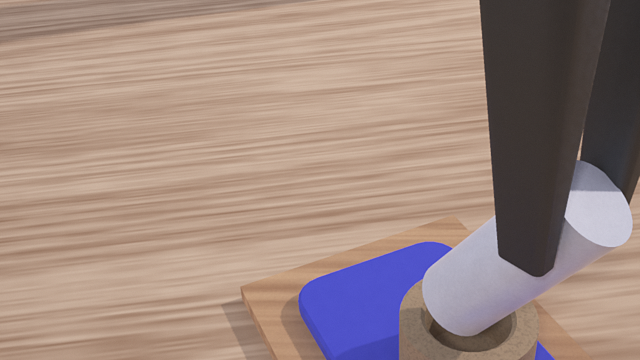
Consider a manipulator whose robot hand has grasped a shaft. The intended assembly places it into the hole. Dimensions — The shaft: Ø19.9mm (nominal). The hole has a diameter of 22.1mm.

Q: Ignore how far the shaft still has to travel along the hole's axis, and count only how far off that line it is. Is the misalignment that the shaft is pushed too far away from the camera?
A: No
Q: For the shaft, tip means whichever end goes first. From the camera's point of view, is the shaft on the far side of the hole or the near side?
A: The near side
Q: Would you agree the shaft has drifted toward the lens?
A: Yes
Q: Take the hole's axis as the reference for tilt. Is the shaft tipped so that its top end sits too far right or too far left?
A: right
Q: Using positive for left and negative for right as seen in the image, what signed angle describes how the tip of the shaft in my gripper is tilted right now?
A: 31°
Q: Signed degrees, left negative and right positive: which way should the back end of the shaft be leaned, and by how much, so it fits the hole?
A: -31°
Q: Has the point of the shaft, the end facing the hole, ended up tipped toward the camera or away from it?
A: Away from it
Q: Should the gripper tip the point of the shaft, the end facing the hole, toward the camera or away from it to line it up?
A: Toward the camera
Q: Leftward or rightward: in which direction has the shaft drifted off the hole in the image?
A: Leftward
